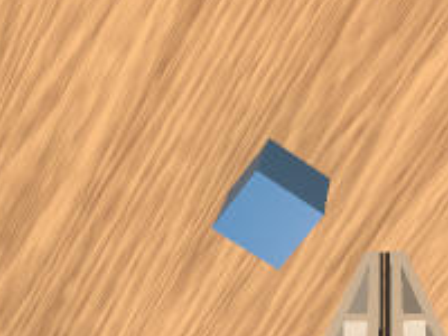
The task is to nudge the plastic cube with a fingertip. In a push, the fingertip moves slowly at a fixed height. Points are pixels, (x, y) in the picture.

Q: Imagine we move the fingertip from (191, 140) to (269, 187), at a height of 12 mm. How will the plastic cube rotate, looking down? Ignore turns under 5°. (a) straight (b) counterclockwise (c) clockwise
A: c
